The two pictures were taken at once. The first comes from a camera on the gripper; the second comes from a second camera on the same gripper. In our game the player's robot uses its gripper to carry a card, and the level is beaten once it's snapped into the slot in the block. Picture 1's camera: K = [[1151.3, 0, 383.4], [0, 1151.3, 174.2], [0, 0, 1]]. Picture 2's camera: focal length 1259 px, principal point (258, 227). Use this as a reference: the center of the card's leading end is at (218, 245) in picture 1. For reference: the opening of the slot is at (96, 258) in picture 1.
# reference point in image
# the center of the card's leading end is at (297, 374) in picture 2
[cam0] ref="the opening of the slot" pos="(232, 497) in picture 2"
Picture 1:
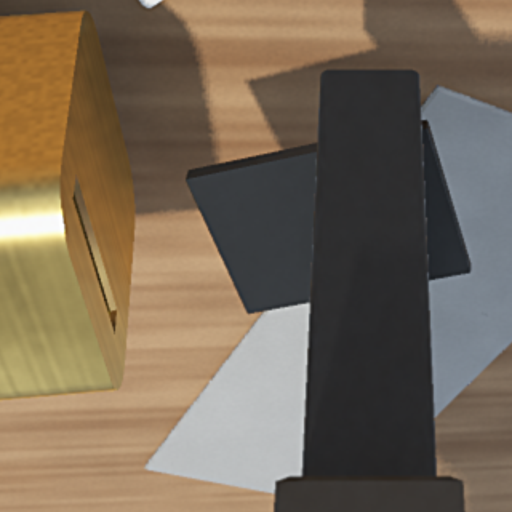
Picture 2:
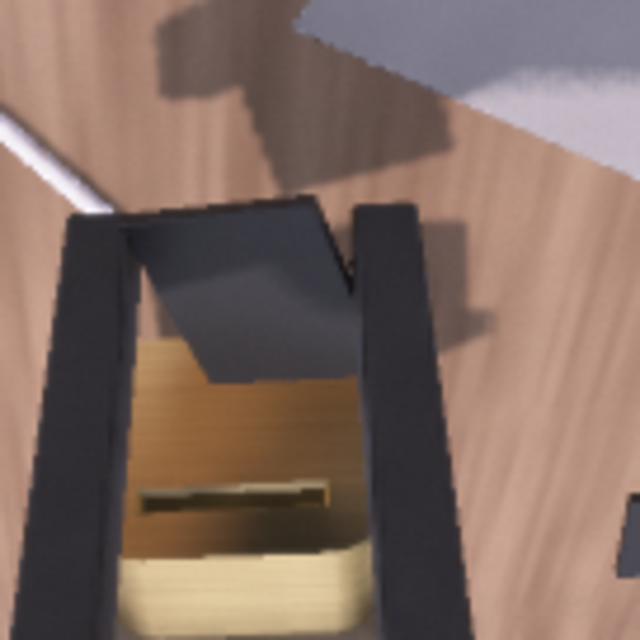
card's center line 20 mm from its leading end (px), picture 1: (361, 216)
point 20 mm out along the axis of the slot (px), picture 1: (260, 245)
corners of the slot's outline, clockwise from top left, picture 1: (76, 182), (115, 310), (114, 326), (74, 198)
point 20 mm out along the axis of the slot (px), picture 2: (219, 397)
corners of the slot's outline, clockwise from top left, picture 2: (141, 493), (323, 485), (324, 501), (140, 509)
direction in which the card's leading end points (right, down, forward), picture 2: [0.32, 0.66, 0.68]
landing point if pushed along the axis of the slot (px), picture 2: (301, 441)
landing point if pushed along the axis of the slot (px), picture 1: (115, 253)

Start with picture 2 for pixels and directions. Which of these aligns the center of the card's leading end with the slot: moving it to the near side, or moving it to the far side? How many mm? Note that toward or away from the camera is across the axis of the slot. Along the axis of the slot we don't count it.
8.1 mm to the near side

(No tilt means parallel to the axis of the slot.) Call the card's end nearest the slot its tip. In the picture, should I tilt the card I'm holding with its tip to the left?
Yes

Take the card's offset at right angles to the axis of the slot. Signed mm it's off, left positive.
-10.1 mm

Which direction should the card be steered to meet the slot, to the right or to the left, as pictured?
It should be steered to the left.

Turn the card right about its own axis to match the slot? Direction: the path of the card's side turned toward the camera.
yes

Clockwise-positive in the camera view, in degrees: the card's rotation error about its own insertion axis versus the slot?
11°

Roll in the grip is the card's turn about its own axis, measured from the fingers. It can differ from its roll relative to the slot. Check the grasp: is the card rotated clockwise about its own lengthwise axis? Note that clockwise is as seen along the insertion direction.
yes

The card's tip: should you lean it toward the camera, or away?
toward

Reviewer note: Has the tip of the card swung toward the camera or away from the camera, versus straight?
The tip has swung 3° away from the camera.

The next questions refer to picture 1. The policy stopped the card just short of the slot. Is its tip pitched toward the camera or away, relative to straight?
Its tip is pitched away from the camera.

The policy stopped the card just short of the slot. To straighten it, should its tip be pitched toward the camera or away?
Its tip should be pitched toward the camera.
